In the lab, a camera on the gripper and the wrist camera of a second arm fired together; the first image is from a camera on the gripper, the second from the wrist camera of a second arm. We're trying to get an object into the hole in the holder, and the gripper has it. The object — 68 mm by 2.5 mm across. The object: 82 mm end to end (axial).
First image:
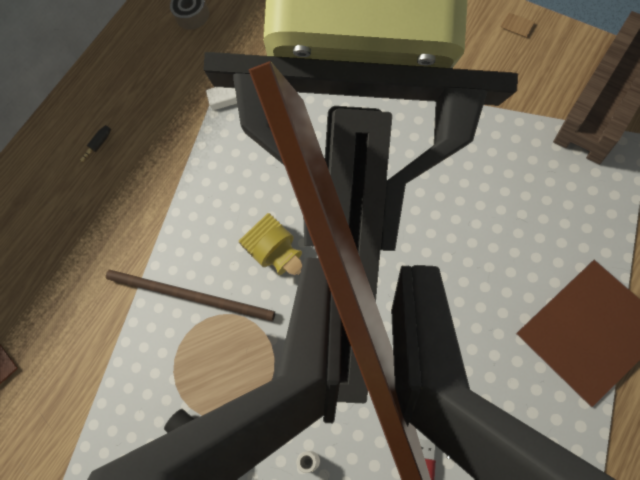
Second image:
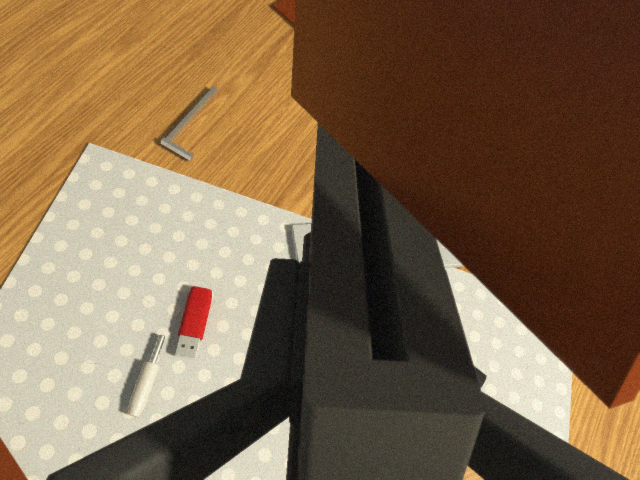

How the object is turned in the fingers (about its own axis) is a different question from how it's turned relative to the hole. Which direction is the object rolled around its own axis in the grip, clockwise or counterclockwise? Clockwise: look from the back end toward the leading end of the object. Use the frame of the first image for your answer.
Counterclockwise
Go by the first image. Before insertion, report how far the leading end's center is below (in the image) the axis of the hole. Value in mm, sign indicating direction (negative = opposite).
-10
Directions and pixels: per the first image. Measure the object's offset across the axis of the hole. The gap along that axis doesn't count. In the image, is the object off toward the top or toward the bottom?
Top
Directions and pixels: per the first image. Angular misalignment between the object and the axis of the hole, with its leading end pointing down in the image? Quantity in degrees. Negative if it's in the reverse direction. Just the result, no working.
1
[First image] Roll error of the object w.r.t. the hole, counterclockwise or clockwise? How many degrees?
Counterclockwise, 24 degrees
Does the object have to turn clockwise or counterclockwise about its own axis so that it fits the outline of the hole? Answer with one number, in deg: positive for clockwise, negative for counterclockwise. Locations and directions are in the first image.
24
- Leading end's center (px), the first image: (344, 230)
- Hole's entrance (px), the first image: (351, 264)
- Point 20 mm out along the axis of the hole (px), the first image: (356, 285)
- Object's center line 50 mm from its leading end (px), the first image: (353, 281)
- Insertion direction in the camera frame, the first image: [0.00, -0.21, 0.98]
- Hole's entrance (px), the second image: (368, 181)
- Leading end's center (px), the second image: (398, 193)
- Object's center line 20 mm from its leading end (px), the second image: (428, 19)
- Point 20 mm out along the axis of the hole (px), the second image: (386, 30)
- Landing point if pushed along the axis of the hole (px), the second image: (394, 218)
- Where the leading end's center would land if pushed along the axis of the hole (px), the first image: (344, 227)
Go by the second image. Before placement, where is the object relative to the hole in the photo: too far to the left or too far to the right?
It's too far to the right.
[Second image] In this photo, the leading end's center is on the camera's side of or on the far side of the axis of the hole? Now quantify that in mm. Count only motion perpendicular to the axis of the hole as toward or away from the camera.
Camera's side, 9 mm
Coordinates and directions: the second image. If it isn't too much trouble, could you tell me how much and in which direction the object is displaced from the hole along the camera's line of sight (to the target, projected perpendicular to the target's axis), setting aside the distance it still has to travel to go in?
9 mm toward the camera
